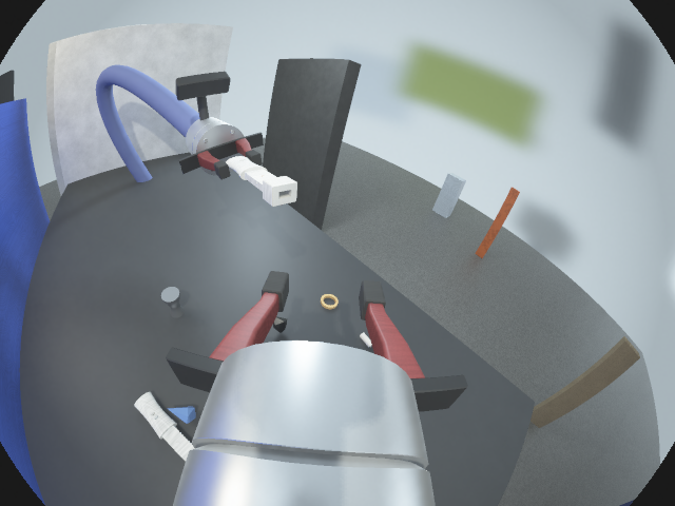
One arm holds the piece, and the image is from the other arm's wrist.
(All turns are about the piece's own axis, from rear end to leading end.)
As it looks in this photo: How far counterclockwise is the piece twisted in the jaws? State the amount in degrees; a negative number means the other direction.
-11
